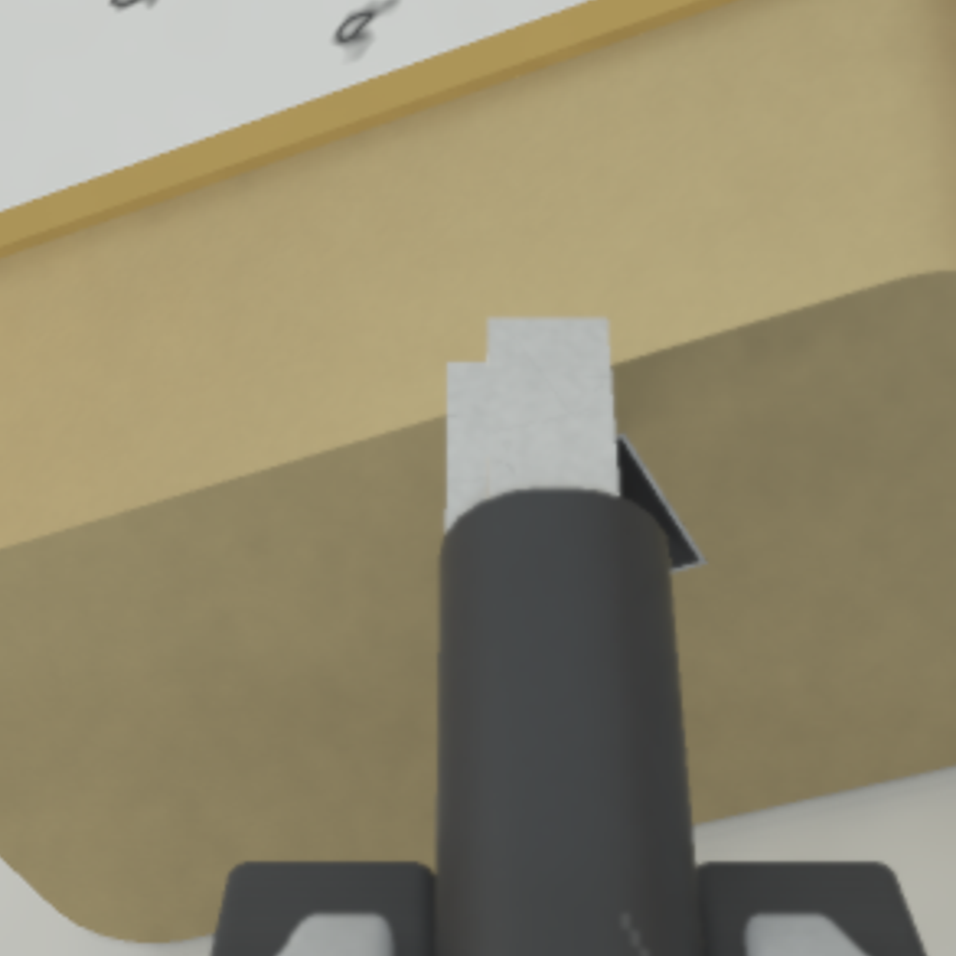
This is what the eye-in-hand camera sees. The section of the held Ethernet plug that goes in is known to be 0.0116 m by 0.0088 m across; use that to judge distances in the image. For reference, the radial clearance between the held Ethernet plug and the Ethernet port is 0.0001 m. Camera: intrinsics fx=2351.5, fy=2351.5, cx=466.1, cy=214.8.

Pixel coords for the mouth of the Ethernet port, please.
(609, 515)
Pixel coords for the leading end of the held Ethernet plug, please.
(544, 389)
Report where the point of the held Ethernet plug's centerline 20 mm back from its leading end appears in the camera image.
(555, 672)
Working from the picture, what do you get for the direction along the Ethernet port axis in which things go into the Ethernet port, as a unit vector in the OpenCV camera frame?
[0.06, -0.66, 0.74]
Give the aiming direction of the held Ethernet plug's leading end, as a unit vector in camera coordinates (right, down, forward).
[0.00, -0.65, 0.76]
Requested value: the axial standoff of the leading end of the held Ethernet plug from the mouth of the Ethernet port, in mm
0.4
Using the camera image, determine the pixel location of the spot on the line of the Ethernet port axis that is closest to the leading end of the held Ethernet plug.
(608, 521)
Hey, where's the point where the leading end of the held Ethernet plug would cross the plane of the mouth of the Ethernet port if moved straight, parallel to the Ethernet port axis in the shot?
(545, 384)
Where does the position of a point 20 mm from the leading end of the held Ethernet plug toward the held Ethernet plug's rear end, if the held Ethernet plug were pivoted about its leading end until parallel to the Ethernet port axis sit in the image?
(531, 676)
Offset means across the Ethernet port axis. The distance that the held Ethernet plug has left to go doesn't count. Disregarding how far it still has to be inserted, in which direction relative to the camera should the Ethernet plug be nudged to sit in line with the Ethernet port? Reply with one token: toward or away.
away
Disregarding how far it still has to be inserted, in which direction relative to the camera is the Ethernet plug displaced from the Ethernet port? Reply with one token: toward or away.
toward
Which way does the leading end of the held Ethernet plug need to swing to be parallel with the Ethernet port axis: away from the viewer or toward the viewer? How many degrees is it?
1.0° toward
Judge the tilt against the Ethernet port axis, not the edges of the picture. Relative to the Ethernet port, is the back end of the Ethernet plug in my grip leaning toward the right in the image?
Yes
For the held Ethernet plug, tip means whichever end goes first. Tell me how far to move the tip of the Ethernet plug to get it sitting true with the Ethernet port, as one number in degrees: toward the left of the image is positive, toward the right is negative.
-3.3°
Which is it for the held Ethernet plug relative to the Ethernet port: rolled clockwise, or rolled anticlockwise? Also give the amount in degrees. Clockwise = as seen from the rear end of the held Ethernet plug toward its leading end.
26.3° clockwise
